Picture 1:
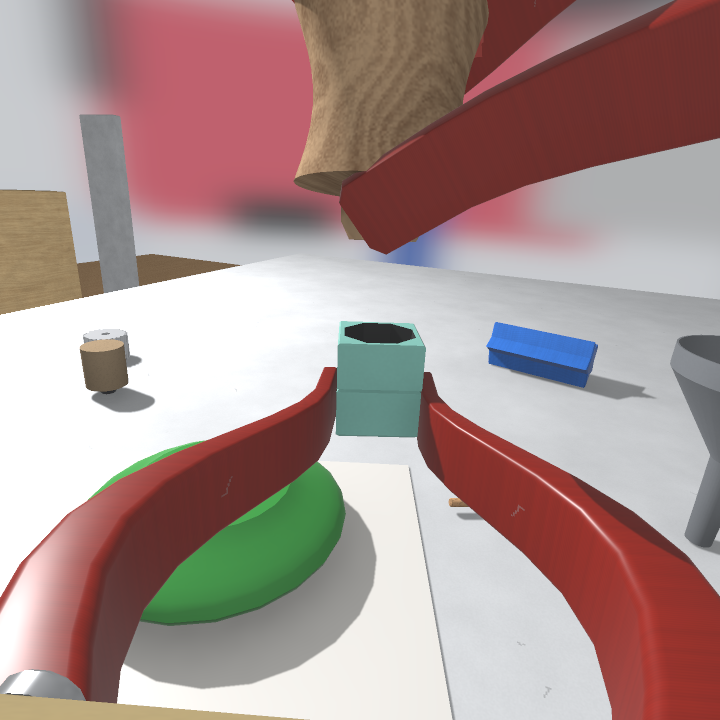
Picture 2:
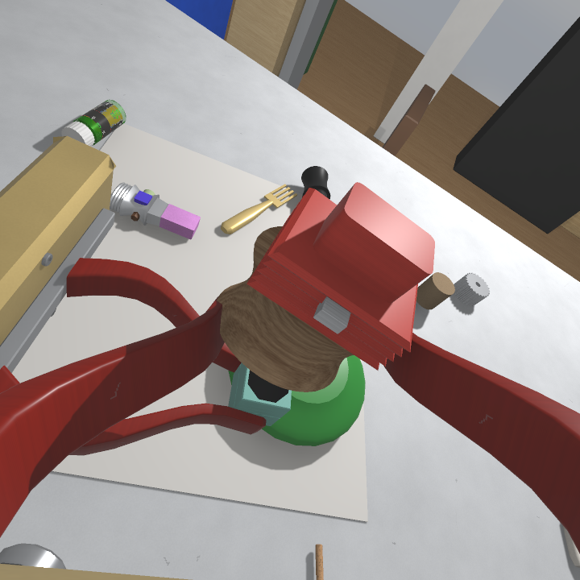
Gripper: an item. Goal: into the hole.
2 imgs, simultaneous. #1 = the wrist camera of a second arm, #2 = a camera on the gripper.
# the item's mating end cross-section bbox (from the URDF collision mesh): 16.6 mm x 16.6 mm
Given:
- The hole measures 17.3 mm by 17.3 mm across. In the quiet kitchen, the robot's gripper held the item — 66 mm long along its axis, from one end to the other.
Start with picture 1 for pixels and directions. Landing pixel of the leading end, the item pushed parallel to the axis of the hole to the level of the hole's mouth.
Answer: (377, 344)
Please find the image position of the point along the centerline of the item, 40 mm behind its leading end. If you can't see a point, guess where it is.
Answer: (393, 22)
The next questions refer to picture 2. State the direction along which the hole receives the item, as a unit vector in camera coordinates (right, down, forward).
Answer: [-0.38, 0.56, 0.74]
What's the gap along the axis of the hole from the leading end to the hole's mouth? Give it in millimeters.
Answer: 23 mm
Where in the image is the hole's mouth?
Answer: (269, 380)
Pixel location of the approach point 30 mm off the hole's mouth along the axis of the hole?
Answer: (299, 347)
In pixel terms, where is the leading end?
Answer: (267, 347)
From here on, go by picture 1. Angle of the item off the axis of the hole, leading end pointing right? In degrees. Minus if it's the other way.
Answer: 0.4
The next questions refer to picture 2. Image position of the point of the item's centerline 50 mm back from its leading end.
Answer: (351, 266)
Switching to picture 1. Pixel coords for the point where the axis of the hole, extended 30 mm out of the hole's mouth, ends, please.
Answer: (386, 204)
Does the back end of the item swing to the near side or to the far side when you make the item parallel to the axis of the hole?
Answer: Near side
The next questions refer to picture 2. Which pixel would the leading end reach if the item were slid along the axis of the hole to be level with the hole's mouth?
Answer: (247, 372)
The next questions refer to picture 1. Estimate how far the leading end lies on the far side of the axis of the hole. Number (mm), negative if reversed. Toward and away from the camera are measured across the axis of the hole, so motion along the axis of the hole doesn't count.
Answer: -9
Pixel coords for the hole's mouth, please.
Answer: (379, 332)
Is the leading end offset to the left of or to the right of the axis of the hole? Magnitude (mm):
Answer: 0 mm
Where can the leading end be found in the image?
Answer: (382, 240)
